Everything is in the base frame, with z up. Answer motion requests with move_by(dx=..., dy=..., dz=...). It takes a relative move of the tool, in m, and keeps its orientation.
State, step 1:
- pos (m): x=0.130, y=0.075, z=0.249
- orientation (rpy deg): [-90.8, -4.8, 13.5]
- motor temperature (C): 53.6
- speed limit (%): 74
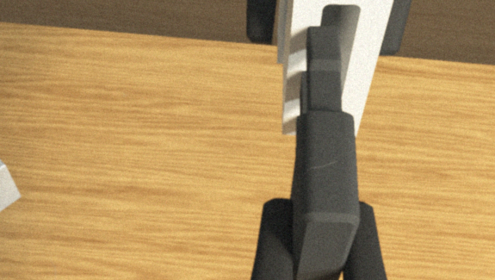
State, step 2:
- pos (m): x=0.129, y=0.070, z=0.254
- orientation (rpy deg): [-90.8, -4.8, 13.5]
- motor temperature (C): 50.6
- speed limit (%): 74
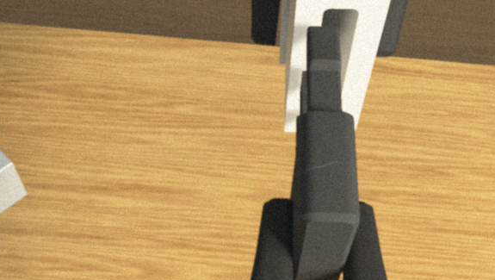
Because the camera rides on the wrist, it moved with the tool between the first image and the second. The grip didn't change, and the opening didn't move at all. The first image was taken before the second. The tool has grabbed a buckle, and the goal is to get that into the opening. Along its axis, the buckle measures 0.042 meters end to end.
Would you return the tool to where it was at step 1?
move_by(dx=0.001, dy=0.005, dz=-0.005)
